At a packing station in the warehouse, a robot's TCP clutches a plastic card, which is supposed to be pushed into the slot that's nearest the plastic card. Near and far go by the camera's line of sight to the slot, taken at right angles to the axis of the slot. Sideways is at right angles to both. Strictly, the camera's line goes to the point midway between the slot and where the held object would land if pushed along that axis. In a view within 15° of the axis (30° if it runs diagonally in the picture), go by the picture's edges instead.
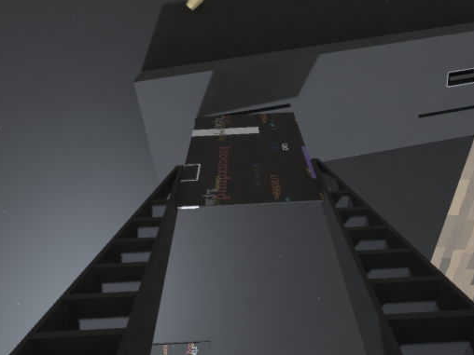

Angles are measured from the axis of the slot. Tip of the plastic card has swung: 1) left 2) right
2

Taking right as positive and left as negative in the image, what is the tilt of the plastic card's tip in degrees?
10°

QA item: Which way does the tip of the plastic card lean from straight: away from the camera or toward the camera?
The tip leans 3° toward the camera.

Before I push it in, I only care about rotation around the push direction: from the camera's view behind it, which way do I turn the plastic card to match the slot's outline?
Counterclockwise

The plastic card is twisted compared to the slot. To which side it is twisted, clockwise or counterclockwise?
Clockwise
